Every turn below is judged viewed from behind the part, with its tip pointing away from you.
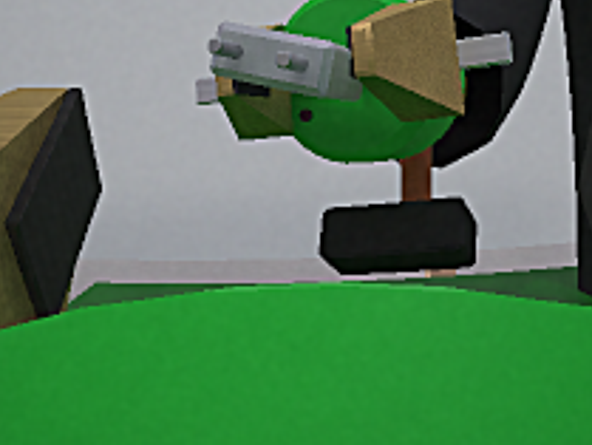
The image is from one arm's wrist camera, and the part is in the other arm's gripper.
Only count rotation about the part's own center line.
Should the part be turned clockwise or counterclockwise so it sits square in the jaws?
Clockwise
